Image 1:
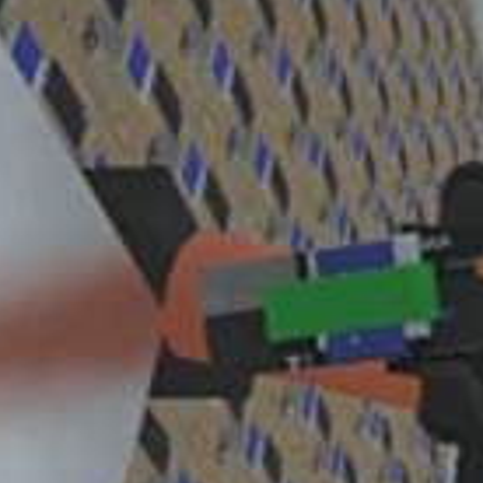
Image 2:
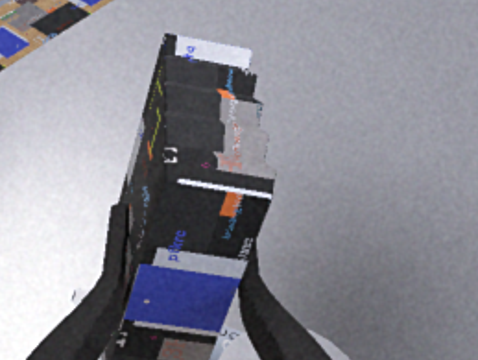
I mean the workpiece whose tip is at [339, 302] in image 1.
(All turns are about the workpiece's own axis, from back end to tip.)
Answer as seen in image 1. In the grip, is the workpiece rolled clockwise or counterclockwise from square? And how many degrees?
13° counterclockwise
